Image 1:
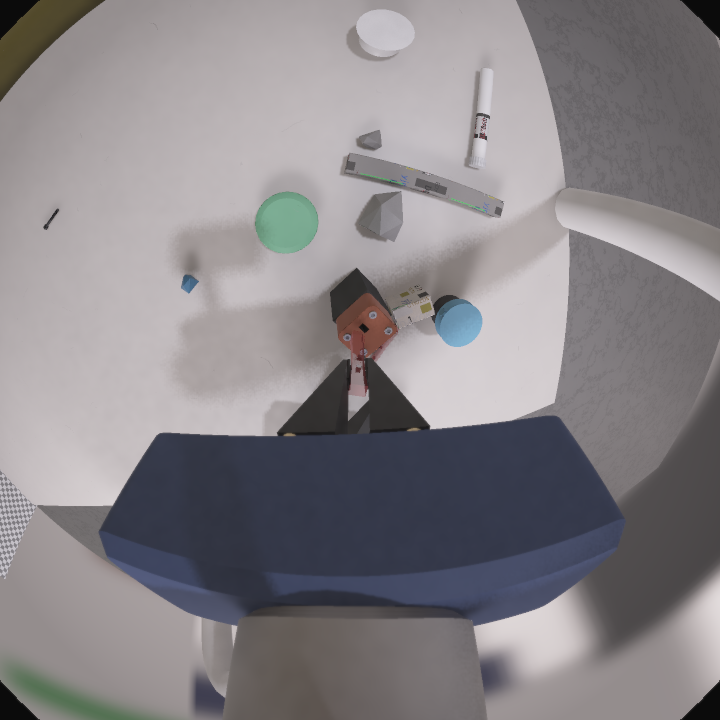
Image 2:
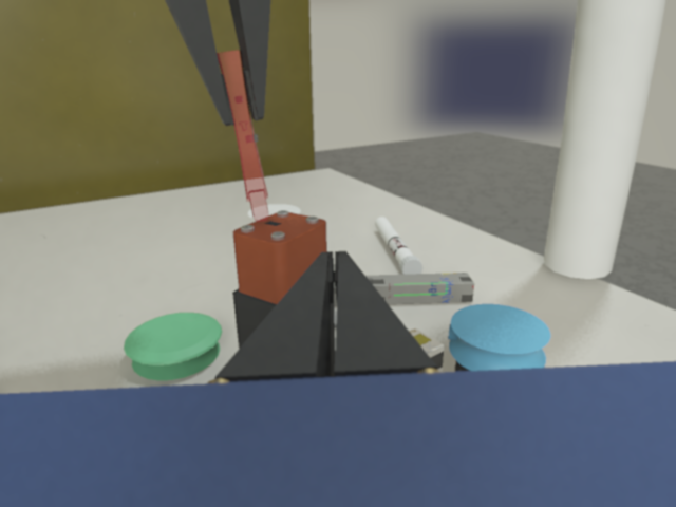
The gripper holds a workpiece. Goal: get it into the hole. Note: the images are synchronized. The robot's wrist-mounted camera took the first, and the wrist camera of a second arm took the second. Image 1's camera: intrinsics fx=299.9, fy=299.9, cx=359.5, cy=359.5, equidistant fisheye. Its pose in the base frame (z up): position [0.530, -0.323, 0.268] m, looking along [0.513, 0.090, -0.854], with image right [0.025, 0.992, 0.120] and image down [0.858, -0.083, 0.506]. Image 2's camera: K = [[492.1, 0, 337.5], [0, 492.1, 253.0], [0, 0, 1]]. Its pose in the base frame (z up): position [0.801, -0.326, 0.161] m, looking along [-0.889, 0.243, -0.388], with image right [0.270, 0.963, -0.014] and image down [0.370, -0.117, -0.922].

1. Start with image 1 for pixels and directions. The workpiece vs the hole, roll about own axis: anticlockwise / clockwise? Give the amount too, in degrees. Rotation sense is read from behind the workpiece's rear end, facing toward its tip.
37.0° anticlockwise

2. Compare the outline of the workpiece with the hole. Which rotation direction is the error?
Counterclockwise

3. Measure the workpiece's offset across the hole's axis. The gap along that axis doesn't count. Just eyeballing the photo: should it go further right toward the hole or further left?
It should go further right.

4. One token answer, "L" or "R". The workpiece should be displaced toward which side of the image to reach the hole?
R

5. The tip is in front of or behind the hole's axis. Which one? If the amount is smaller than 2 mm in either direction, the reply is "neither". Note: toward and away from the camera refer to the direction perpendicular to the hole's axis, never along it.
neither

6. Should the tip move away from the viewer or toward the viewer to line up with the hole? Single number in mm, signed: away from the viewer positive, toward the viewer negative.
-0.7

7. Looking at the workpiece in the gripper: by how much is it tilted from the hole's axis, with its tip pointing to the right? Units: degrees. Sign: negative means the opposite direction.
5.6

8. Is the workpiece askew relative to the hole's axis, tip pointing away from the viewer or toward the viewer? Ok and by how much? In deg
3.1° away

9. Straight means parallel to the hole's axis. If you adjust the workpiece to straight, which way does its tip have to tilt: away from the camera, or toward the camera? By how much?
Toward the camera, 3.1 degrees
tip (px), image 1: (357, 333)
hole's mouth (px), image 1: (363, 328)
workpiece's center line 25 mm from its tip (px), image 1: (357, 351)
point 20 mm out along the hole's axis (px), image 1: (368, 342)
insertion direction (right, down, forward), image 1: [-0.12, -0.51, 0.85]
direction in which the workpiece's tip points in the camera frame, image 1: [-0.01, -0.49, 0.87]
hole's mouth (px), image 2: (273, 223)
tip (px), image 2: (262, 220)
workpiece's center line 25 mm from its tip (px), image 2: (249, 158)
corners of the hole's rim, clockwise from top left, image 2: (263, 223), (270, 220), (282, 223), (275, 226)
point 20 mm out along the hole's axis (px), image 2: (269, 175)
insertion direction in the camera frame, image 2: [0.01, 0.92, 0.39]
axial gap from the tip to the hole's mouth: 2.5 mm
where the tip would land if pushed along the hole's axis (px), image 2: (262, 226)
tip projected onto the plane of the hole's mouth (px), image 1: (356, 331)
